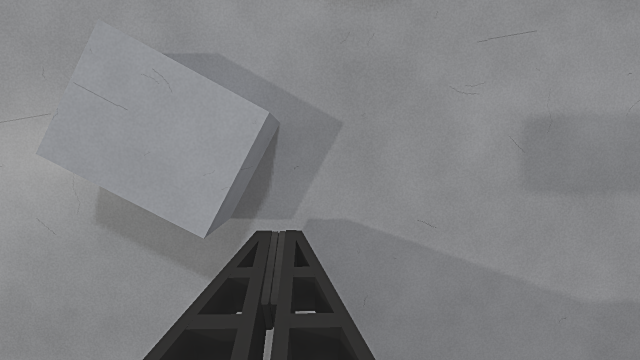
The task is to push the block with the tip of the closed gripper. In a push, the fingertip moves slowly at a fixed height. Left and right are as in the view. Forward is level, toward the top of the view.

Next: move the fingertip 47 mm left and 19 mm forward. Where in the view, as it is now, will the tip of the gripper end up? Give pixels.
(134, 189)

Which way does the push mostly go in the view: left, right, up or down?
left

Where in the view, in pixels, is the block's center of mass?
(175, 135)

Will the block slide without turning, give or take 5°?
No
